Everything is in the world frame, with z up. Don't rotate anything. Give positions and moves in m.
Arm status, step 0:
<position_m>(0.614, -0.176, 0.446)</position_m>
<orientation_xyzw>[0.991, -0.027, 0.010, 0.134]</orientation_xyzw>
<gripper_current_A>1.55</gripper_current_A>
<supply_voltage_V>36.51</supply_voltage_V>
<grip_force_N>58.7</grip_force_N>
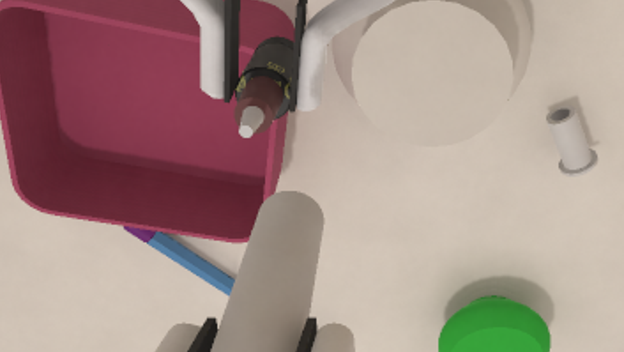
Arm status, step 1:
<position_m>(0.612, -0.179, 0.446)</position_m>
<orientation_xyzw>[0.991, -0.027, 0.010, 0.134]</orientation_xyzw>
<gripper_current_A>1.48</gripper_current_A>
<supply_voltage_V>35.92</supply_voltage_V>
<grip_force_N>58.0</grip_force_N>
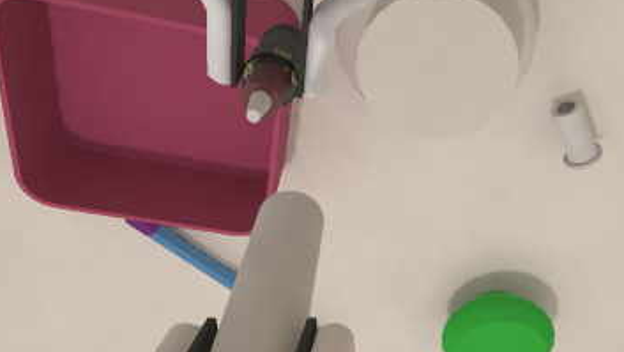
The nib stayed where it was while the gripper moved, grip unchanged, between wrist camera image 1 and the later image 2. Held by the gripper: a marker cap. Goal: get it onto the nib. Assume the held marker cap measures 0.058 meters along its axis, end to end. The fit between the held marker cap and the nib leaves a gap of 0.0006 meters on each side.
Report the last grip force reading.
58.0 N
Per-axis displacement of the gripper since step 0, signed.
(-0.002, -0.003, 0.000)
